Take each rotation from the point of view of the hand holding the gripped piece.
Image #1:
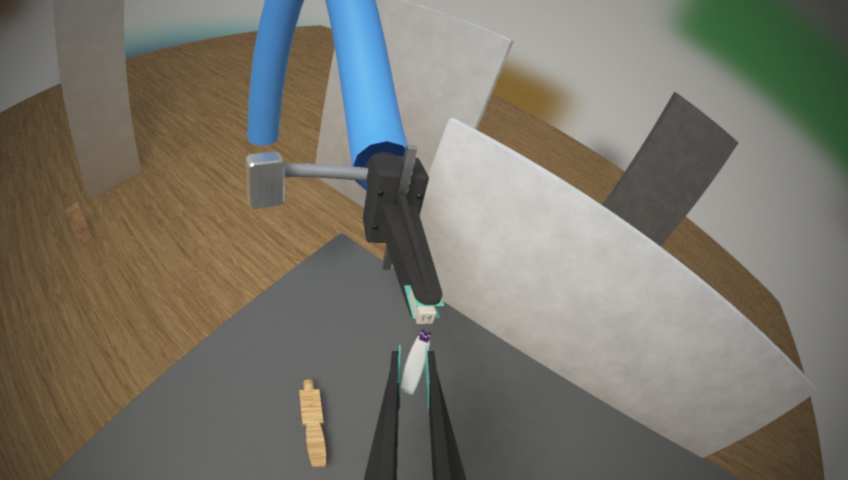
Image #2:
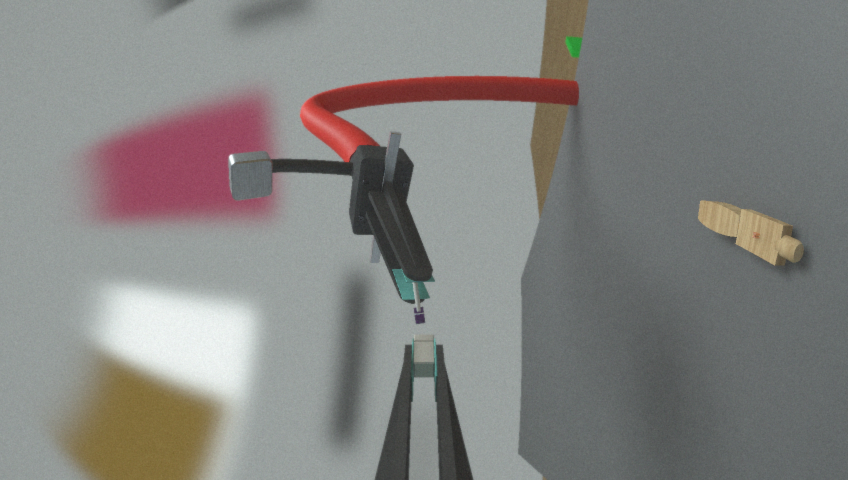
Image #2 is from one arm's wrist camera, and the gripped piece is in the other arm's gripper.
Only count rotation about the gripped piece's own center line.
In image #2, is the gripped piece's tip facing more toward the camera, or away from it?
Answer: toward
